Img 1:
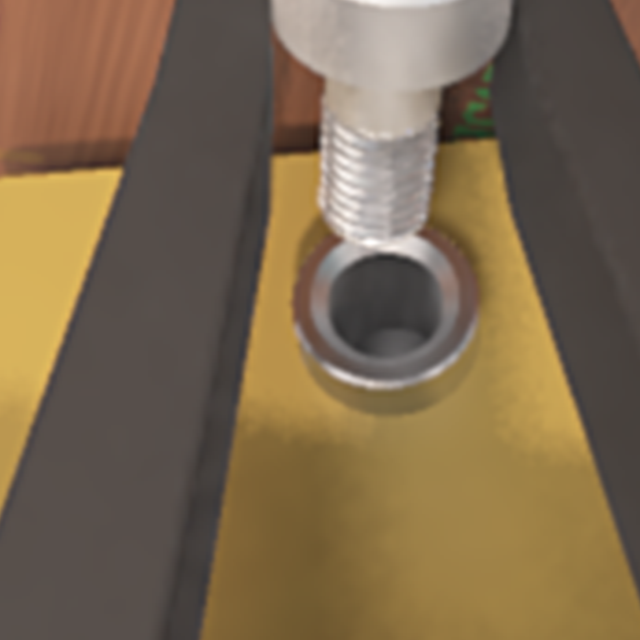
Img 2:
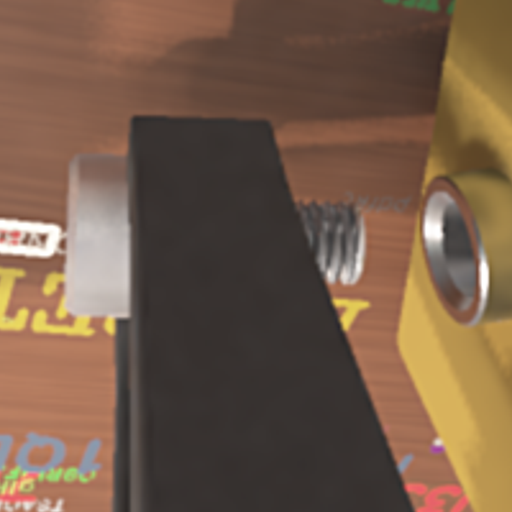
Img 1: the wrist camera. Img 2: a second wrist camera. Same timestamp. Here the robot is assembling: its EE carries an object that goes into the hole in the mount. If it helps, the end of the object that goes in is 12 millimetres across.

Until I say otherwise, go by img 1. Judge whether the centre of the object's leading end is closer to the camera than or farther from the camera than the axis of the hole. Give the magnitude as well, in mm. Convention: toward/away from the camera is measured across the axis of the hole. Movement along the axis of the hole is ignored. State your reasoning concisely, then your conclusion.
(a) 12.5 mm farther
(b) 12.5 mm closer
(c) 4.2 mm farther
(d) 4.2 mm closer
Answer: Img 1: tip at (374, 205), hole at (384, 296)
Img 2: tip at (354, 243), hole at (449, 250)
Let g be the gap along the axis, d the offset away from img 1's camera, and s the offset to the right in img 1
s ≈ 0.1 mm
In img 1 it looks 9.6 mm out along the axis: 0.48 g + 0.88 d = 9.6
In img 2 it looks 12.4 mm out along the axis: 0.93 g + 0.25 d - 0.26 s = 12.4
Solving: g = 12.2 mm, d = 4.2 mm
Answer: c

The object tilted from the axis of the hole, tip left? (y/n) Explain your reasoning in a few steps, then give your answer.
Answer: Tip at (374, 205)
20 mm back along its center line: (383, 74)
If it were straight, that would be at (360, 95)
The difference has a component of 26.1 px right
At about 10.13 px/mm, that's 26.1 / 10.13 = 2.6 mm
Its tail end leans asin(2.6 / 20) = 7° that way, so its tip points left
Answer: Yes

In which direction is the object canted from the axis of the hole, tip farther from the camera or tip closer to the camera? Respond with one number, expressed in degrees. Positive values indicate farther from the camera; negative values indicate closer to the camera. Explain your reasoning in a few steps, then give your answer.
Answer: Tip at (374, 205)
20 mm back along its center line: (383, 74)
If it were straight, that would be at (360, 95)
The difference has a component of 20.4 px farther from the camera
At about 8.15 px/mm, that's 20.4 / 8.15 = 2.5 mm
Its tail end leans asin(2.5 / 20) = 7° that way, so its tip points closer to the camera
Answer: -7

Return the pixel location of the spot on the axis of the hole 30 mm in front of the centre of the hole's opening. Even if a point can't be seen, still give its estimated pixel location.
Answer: (365, 144)

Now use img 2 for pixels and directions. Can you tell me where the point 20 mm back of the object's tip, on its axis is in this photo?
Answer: (213, 238)

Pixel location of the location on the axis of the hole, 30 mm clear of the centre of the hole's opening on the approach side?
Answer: (237, 283)

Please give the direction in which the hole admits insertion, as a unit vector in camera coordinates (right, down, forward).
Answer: [0.99, -0.14, 0.05]

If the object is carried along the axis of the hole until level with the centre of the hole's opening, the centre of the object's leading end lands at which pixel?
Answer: (437, 230)

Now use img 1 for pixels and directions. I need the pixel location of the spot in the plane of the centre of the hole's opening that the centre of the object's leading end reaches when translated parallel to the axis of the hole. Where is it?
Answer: (381, 262)
